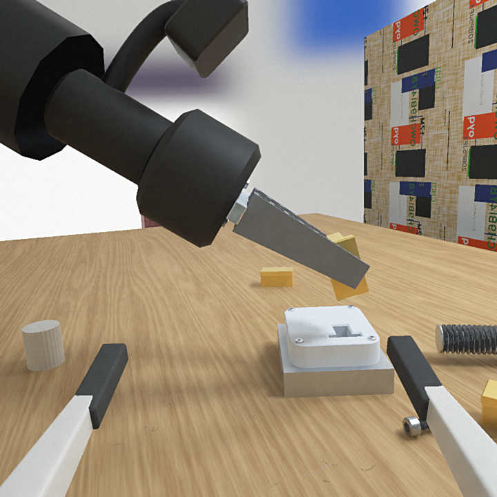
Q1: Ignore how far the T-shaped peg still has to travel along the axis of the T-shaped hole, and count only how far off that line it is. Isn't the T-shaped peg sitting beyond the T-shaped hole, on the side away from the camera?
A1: No
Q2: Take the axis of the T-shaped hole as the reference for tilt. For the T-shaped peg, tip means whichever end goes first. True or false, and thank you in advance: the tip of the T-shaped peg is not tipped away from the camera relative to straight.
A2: False
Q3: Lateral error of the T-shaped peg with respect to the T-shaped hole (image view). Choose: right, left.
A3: Right
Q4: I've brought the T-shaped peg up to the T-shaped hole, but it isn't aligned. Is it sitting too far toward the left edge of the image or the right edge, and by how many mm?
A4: The right edge, 5 mm
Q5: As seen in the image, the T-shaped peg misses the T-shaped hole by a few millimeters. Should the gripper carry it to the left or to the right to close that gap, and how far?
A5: To the left, 5 mm
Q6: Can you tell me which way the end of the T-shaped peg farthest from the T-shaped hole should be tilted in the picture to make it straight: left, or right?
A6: Right
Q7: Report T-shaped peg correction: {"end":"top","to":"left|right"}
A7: {"end":"top","to":"right"}
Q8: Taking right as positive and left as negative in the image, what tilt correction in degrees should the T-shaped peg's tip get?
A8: -14°
